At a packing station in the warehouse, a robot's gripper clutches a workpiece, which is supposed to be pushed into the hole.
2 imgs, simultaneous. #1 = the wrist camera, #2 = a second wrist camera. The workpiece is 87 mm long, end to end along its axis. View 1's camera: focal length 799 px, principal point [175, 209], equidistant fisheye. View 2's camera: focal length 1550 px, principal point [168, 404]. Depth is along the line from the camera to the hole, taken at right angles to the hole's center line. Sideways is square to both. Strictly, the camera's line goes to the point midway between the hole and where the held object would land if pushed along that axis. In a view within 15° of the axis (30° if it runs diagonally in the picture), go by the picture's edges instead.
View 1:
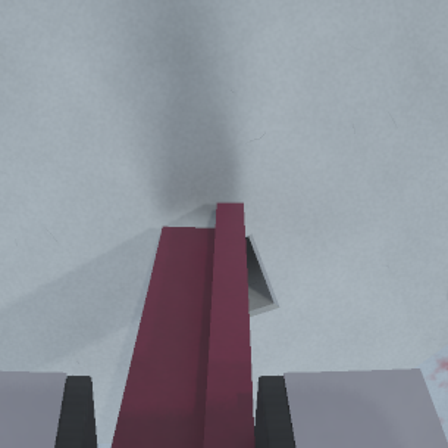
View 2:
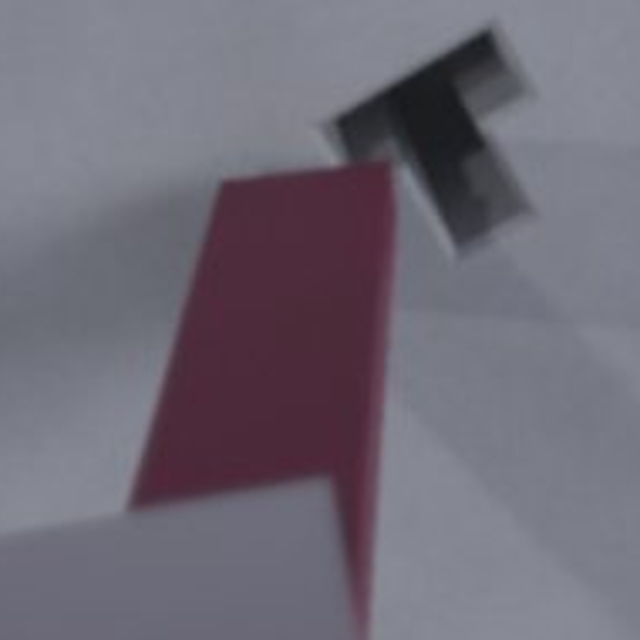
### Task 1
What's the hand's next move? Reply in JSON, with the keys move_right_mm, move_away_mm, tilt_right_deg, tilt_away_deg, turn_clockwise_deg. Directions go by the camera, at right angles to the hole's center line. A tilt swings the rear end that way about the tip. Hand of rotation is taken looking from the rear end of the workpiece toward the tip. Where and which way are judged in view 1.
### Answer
{"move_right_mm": 3.0, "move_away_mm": 12.8, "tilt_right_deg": 3, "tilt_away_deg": 10, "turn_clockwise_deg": -21}
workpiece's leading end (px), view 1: [202, 240]
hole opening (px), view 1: [221, 285]
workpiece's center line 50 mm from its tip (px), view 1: [188, 383]
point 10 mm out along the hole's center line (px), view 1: [224, 316]
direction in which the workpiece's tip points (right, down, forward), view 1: [0.06, -0.32, 0.95]
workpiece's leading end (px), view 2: [317, 245]
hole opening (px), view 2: [449, 159]
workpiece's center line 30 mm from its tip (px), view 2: [286, 444]
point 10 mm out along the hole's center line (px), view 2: [468, 200]
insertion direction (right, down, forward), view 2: [0.00, -0.47, 0.88]
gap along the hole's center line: 3.8 mm
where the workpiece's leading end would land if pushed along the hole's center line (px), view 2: [313, 229]
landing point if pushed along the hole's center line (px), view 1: [201, 229]
